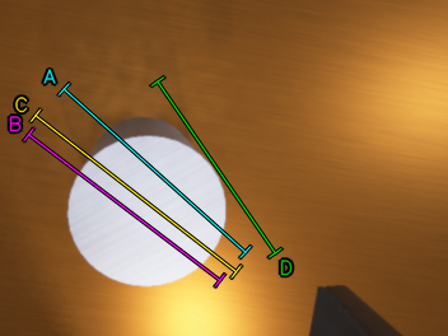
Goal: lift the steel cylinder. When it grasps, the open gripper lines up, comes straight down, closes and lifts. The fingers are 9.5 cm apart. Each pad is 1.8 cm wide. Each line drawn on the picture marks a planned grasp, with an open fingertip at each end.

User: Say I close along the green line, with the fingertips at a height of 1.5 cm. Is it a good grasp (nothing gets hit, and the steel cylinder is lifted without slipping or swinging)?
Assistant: No
